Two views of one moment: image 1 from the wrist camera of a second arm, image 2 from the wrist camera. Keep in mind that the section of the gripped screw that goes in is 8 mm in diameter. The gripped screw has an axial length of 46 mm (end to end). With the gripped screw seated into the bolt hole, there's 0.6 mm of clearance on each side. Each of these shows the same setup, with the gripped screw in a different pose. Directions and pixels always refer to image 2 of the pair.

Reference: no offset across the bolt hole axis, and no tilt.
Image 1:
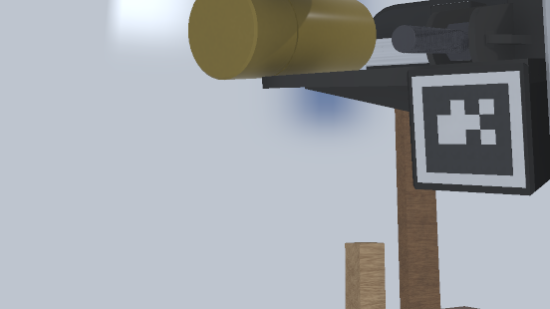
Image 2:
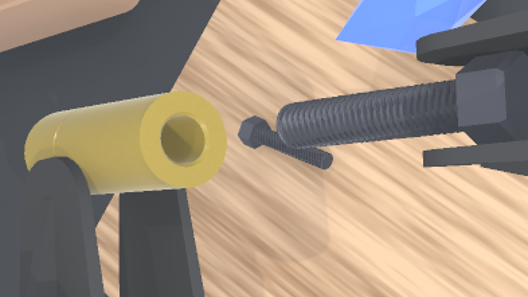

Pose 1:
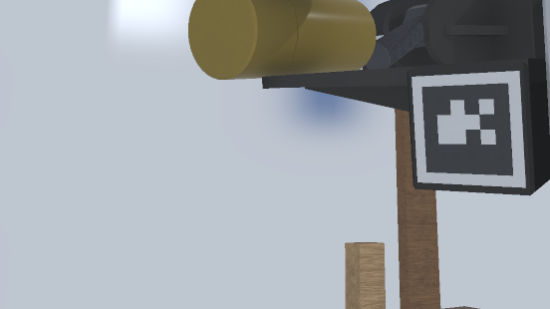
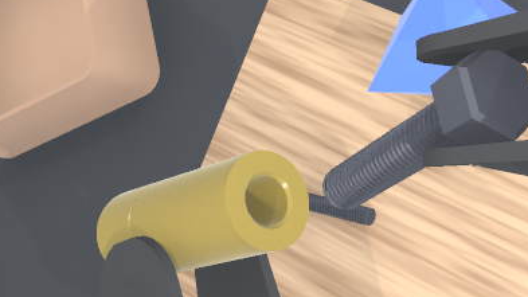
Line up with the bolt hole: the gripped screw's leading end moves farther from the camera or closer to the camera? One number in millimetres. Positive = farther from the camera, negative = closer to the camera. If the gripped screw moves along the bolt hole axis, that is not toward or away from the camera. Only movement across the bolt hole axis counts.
-5.3

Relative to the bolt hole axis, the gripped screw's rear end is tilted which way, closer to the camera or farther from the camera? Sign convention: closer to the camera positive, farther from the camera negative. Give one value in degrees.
14

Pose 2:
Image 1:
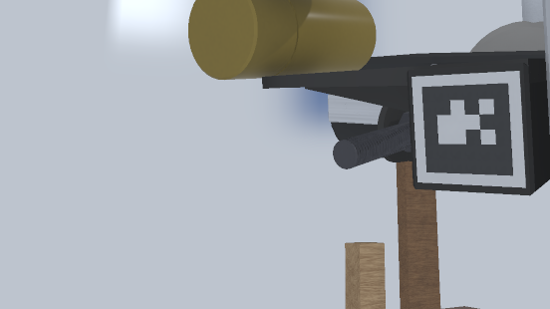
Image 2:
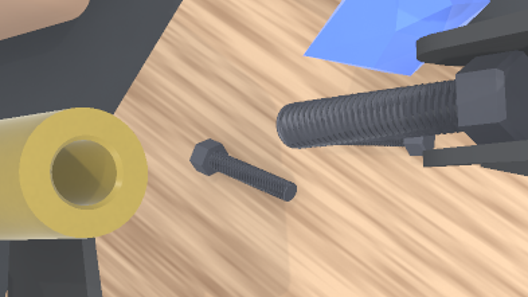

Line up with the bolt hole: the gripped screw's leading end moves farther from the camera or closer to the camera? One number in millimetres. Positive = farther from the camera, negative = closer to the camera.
-30.8

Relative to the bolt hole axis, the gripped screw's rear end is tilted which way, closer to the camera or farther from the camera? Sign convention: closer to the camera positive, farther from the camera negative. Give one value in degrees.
2
